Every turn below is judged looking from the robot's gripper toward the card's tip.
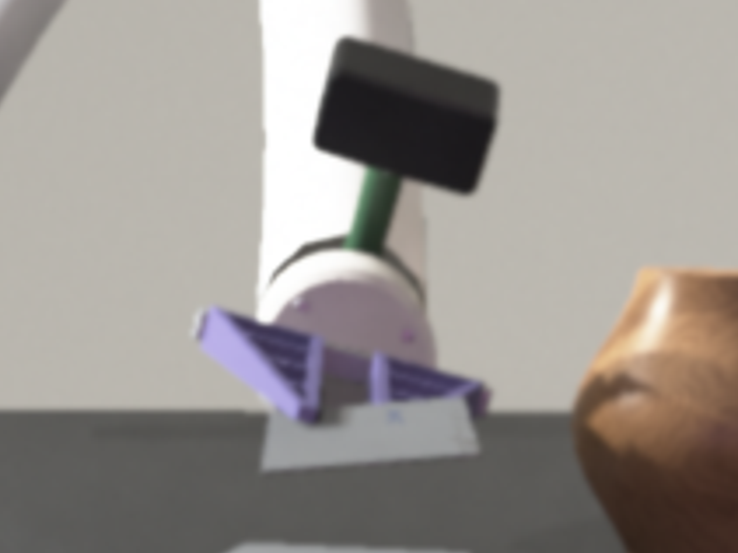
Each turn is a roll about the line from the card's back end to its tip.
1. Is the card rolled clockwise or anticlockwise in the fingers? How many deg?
clockwise, 20 degrees
